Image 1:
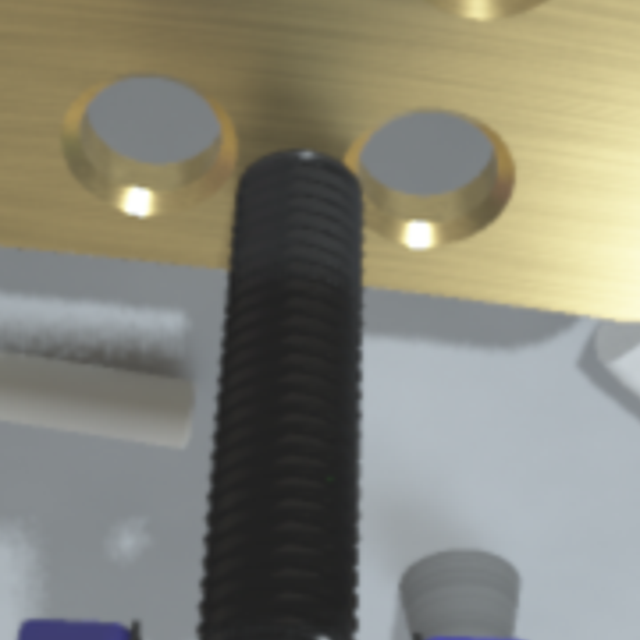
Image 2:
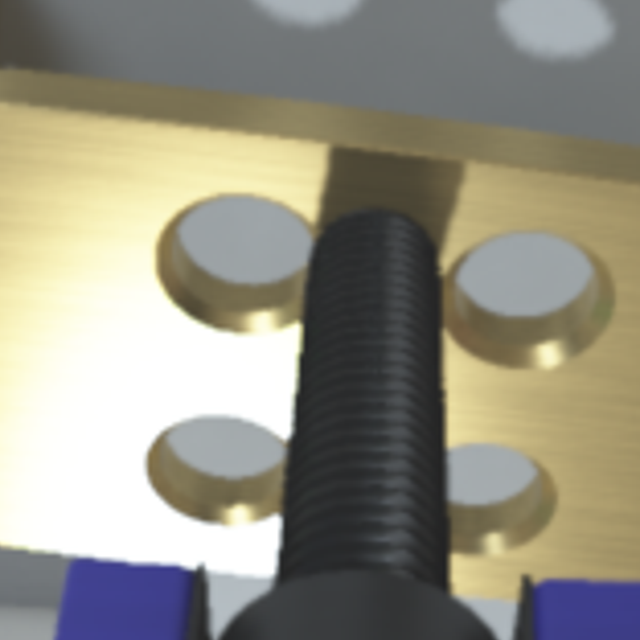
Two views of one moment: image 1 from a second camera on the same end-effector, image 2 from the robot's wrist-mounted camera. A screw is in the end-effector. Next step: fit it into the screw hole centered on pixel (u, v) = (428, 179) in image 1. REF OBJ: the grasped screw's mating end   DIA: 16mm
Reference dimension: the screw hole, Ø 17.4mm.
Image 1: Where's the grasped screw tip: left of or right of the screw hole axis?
left
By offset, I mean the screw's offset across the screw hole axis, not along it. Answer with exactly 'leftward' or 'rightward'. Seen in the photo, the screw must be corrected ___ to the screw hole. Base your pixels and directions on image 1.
rightward
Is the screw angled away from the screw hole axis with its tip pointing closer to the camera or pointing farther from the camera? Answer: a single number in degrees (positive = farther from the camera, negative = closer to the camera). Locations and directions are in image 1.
-7
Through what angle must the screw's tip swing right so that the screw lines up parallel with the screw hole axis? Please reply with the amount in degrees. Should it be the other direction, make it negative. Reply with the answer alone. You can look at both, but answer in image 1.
-1
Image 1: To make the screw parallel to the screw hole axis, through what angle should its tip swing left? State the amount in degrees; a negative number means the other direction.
1
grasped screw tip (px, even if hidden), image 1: (299, 191)
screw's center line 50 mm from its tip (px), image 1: (281, 544)
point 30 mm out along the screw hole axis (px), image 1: (439, 348)
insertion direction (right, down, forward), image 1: [0.02, -0.76, 0.65]
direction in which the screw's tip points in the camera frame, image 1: [0.03, -0.84, 0.54]
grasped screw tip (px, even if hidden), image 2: (374, 263)
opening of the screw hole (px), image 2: (242, 266)
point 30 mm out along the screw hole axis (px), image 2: (216, 439)
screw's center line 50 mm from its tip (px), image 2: (364, 532)
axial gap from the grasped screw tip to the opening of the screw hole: 1.1 mm
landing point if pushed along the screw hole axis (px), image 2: (374, 258)
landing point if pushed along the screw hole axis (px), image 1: (300, 186)
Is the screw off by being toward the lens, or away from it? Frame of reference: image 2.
Toward the lens, 3.2 mm.
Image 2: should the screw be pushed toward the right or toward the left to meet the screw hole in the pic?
toward the left
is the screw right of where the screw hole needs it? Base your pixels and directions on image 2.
yes
